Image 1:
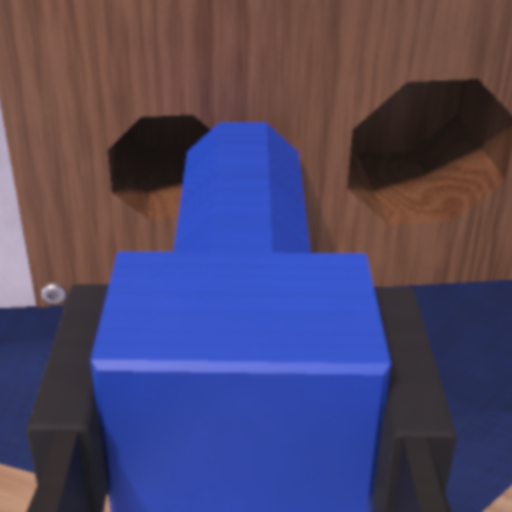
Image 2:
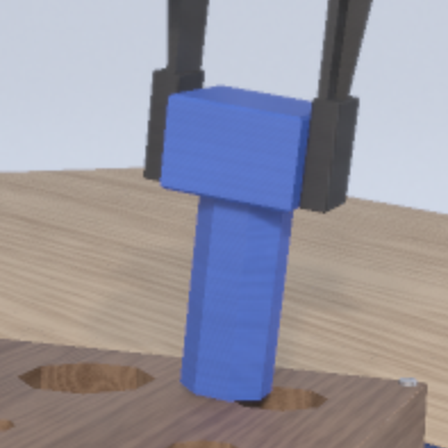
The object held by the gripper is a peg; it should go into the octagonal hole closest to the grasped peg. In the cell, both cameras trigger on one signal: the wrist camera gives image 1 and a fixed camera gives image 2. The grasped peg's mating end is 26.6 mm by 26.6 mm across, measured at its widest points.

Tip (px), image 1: (242, 171)
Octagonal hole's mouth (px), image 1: (169, 168)
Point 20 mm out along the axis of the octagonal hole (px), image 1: (171, 215)
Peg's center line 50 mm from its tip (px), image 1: (241, 301)
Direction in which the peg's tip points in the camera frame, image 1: [0.04, -0.51, 0.86]
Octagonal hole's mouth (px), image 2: (278, 398)
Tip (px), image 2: (225, 386)
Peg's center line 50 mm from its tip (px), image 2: (243, 230)
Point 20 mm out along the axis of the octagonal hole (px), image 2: (280, 335)
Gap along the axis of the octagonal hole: 2 mm
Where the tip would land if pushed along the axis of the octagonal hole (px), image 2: (225, 392)
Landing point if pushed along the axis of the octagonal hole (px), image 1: (242, 168)

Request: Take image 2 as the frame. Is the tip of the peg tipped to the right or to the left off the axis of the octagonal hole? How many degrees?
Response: Left, 5°

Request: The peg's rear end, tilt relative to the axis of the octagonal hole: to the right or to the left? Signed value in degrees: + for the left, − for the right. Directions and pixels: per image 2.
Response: -5

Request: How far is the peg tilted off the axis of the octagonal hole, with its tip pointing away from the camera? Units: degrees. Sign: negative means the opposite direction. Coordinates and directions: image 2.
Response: +4

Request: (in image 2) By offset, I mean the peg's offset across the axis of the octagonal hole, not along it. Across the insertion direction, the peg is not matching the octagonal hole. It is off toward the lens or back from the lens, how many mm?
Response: Back from the lens, 7 mm.

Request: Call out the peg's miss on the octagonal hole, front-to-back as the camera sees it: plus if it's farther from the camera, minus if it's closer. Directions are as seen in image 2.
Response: +7 mm

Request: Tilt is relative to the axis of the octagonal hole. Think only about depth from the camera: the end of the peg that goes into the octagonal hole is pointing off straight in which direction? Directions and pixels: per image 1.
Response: Away from the camera

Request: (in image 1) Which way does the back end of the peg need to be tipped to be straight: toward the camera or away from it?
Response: The back end needs to be tipped away from the camera.

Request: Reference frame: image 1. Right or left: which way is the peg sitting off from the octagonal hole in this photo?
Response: right
